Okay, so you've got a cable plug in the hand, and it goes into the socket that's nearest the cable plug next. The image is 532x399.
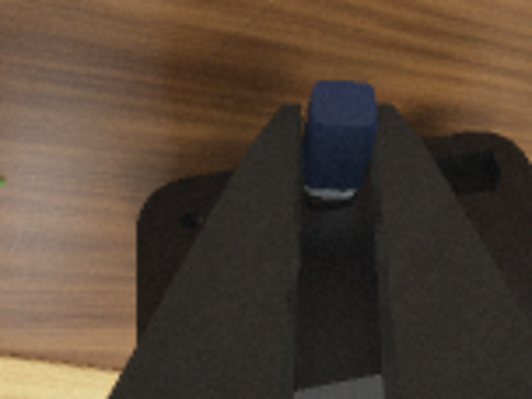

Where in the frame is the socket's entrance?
(330, 196)

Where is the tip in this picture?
(329, 184)

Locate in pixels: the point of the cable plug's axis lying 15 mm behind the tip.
(336, 145)

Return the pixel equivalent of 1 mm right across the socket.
4.7

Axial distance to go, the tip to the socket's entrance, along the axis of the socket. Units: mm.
3 mm

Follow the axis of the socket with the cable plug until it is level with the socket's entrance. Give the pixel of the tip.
(330, 193)

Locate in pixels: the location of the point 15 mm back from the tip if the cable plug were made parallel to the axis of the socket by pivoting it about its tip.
(329, 143)

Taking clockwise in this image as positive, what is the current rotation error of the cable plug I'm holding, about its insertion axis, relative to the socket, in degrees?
+11°

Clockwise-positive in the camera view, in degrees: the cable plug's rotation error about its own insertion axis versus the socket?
11°

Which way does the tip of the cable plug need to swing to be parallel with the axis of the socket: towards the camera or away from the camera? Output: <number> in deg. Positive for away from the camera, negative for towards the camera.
-2

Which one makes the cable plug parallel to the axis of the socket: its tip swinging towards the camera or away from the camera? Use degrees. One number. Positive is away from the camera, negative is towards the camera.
-2

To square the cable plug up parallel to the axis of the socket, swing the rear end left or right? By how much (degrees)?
5 degrees left

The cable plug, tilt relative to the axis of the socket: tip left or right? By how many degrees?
5 degrees left

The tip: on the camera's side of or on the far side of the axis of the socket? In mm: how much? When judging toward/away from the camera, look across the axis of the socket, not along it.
1 mm to the far side
